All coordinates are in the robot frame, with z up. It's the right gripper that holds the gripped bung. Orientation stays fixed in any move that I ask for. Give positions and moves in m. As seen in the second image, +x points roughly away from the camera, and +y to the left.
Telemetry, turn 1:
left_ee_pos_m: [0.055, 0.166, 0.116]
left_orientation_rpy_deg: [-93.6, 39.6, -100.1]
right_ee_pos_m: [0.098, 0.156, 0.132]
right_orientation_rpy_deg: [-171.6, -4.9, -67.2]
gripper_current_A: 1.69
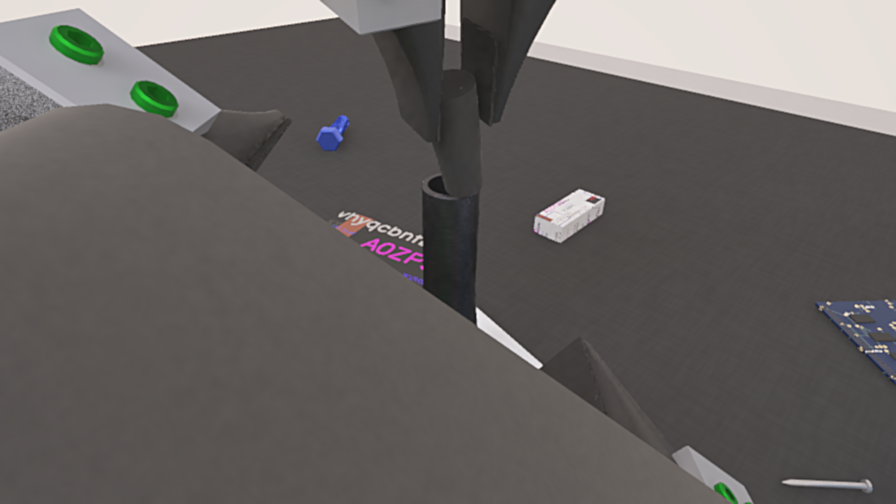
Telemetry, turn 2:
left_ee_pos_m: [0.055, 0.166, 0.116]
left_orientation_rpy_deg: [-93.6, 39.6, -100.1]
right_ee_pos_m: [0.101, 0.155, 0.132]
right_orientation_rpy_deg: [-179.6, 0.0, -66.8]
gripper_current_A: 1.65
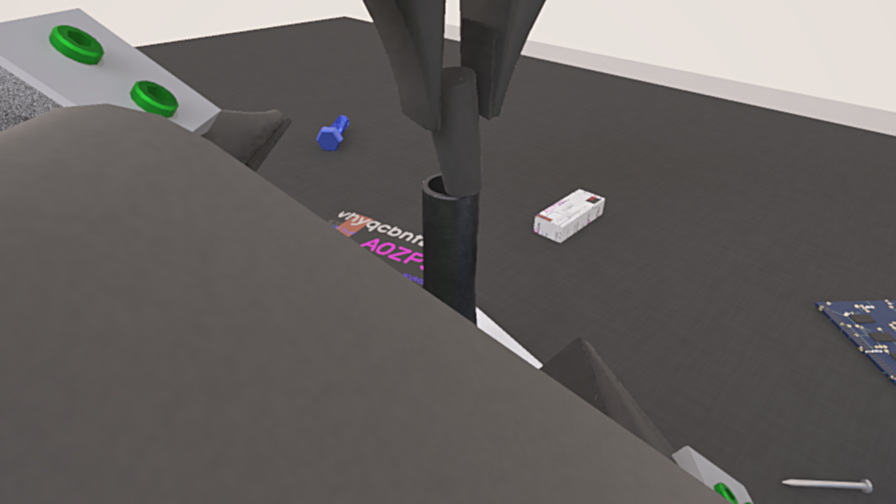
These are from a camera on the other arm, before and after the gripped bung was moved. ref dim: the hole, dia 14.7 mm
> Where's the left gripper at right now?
[0.055, 0.166, 0.116]
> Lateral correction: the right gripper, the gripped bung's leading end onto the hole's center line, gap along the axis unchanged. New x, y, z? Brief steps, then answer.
Now at [0.101, 0.155, 0.132]
Move by [0.004, 0.003, 0.000]
x: 0.101 + 0.004 = 0.105
y: 0.155 + 0.003 = 0.158
z: 0.132 + 0.000 = 0.132
=> [0.105, 0.158, 0.132]
